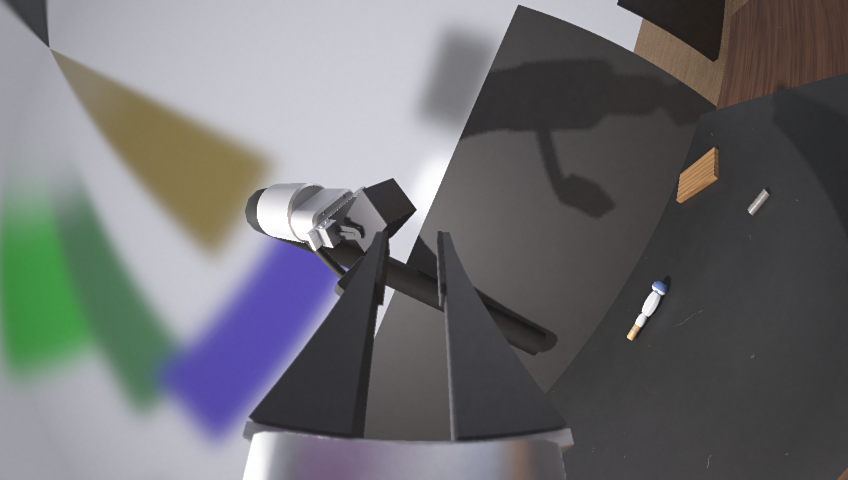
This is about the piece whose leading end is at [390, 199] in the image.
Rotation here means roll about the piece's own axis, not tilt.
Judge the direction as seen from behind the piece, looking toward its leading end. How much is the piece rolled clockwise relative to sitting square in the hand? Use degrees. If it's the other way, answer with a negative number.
-15
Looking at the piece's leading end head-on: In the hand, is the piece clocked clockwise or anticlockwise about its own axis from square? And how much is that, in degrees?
clockwise, 15 deg
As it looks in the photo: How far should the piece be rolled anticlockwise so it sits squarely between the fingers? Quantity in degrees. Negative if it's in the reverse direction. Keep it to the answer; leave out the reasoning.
15
